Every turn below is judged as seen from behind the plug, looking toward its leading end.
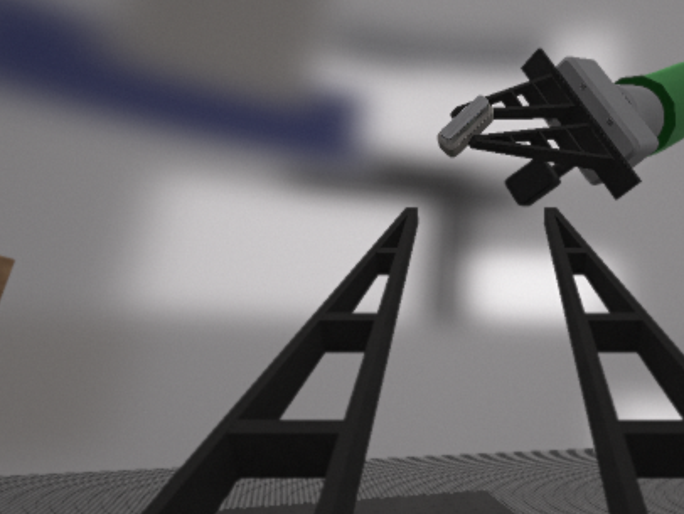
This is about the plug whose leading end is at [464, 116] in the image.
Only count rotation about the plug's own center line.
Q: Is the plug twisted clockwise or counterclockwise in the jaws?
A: Clockwise

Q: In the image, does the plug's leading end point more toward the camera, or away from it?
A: Toward
